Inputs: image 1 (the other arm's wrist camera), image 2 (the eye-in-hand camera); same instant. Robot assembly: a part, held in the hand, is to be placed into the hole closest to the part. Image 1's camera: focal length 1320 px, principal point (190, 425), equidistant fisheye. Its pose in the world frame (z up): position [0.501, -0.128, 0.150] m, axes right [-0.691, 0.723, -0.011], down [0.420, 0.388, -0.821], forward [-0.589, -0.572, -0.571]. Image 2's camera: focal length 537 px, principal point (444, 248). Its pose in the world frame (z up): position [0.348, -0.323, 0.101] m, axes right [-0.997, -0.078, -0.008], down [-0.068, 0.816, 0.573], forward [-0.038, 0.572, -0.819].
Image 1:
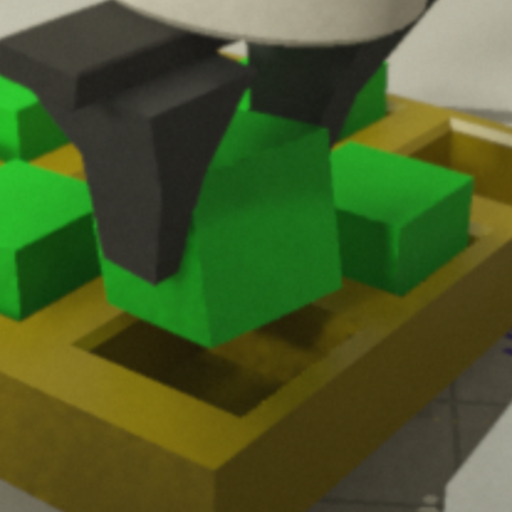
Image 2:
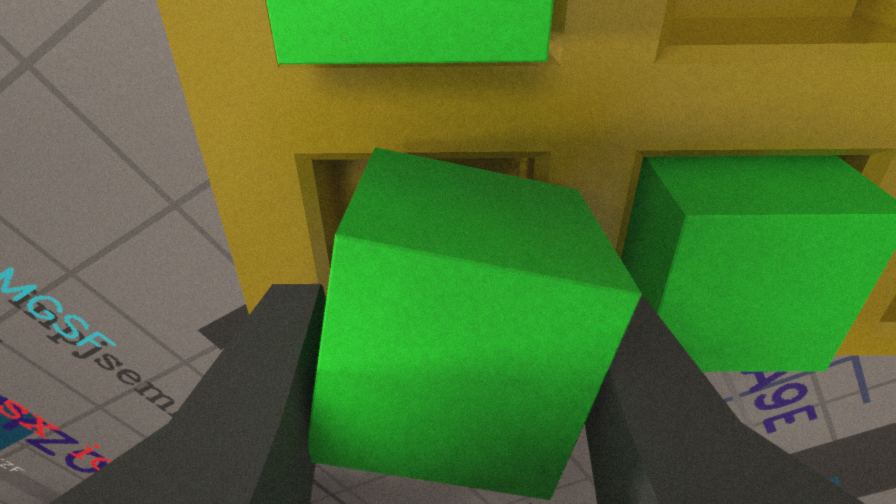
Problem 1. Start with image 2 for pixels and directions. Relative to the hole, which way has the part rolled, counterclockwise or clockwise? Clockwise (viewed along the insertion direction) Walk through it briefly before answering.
Across its leading end, its midline runs from (360, 239) to (547, 276)
Matched to the hole, that would run from (359, 258) to (551, 257)
So it's rolled about 13° clockwise
Answer: Clockwise
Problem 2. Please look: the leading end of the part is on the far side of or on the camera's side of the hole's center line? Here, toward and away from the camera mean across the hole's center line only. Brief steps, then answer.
Image 2: leading end at (455, 258), hole at (426, 256)
Image 1: leading end at (223, 296), hole at (220, 334)
Let g be the gap along the axis, d the offset away from image 2's camera, and s the offset to the right in image 2
s ≈ 4.9 mm
In image 2 it looks -0.1 mm out along the axis: 0.59 g + 0.81 d - 0.04 s = -0.1
In image 1 it looks 7.0 mm out along the axis: 0.86 g - 0.33 d + 0.4 s = 7.0
Solving: g = 4.6 mm, d = -3.2 mm
Answer: Camera's side
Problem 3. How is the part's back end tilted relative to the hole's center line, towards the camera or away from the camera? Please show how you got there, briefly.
If it were straight, the part would be seen about 36° from end-on
It's seen about 27° from end-on
Its back end leans 36 - 27 = 9° towards the camera, so its leading end points away from the camera
Answer: Towards
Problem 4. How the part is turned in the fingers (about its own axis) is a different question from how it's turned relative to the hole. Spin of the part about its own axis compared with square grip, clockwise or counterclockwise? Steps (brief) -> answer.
Across its leading end, its midline runs from (360, 239) to (547, 276)
Square in the fingers, that would run from (359, 258) to (551, 257)
So it's rolled about 13° clockwise
Answer: Clockwise
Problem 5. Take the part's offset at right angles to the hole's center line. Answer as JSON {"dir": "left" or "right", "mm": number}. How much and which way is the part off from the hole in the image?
{"dir": "right", "mm": 4.9}
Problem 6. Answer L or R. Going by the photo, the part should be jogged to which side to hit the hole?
L
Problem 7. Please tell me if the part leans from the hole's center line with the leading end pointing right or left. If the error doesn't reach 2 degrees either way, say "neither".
neither
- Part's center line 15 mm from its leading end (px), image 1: (213, 221)
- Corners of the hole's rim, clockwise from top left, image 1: (84, 343), (203, 270), (352, 325), (239, 409)
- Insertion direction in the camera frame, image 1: [0.01, 0.82, 0.57]
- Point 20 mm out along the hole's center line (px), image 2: (421, 338)
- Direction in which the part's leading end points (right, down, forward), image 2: [0.01, -0.45, 0.90]
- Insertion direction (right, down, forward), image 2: [0.01, -0.57, 0.82]
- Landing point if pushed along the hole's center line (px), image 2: (455, 241)
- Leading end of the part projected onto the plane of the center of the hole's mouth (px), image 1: (223, 318)
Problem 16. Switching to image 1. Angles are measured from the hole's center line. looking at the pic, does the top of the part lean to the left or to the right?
left
